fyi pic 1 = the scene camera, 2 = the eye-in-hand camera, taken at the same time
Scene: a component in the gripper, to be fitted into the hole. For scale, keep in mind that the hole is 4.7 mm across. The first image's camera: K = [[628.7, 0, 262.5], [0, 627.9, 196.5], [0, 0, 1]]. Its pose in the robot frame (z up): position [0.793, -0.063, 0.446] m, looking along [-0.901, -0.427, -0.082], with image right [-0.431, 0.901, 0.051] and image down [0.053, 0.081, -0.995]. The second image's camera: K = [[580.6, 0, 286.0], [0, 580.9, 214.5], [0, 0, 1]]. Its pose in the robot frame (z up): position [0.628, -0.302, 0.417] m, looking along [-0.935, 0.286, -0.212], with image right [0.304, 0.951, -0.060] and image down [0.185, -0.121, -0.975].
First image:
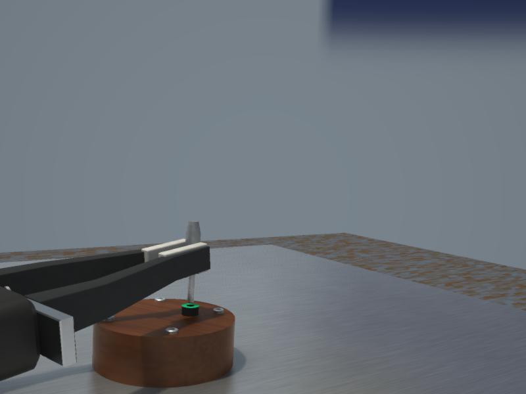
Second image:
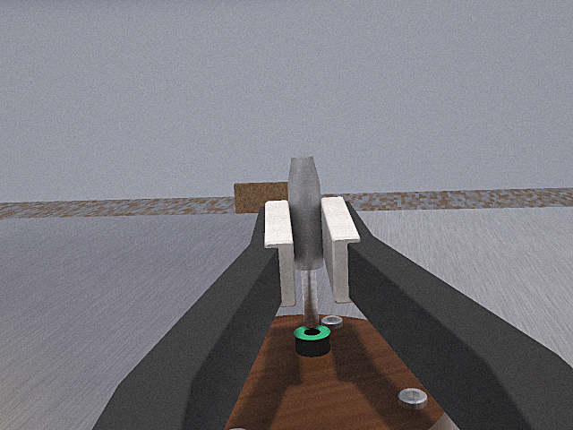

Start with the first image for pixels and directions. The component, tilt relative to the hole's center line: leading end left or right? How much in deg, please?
0°
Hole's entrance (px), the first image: [190, 305]
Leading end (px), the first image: [190, 302]
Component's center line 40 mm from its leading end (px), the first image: [193, 235]
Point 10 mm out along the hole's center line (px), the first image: [191, 288]
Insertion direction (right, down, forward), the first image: [-0.05, 1.00, 0.08]
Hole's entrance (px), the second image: [312, 332]
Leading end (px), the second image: [311, 326]
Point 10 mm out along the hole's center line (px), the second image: [310, 298]
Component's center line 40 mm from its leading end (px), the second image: [303, 186]
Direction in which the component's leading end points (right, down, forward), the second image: [0.06, 0.98, 0.21]
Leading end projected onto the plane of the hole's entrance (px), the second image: [311, 332]
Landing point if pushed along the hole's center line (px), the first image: [190, 305]
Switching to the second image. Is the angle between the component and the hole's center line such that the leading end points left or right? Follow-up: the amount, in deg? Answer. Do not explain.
0°
